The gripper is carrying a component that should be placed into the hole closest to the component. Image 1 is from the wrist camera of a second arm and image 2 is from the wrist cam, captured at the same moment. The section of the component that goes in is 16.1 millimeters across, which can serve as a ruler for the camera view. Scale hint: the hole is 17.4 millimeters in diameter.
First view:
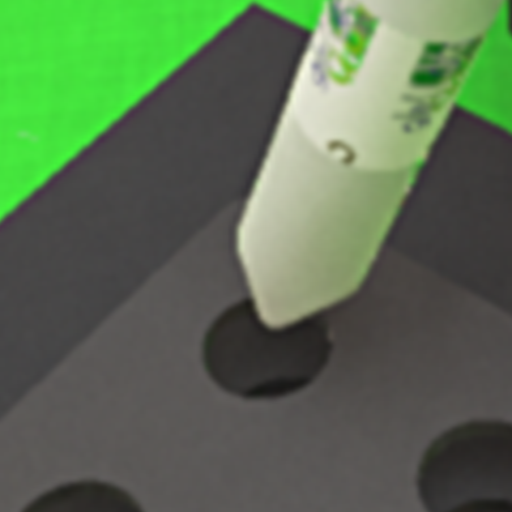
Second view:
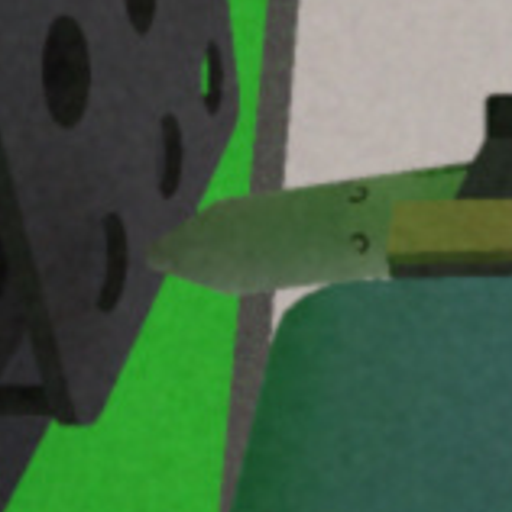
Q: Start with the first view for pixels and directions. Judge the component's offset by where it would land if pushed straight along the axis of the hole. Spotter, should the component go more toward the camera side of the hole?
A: No
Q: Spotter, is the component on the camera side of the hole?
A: Yes
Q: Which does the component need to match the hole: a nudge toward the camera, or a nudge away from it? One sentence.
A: It needs a nudge away from the camera.
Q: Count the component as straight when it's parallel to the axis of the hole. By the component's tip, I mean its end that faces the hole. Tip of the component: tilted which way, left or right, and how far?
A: 20° to the left
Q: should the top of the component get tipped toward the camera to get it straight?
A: no
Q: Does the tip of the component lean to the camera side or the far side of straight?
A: It leans to the far side, by 7°.
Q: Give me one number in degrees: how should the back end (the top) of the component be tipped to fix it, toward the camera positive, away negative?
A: -7°
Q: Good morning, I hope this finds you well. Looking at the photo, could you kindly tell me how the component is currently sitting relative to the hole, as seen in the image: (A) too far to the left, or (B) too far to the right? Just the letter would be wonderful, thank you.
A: B
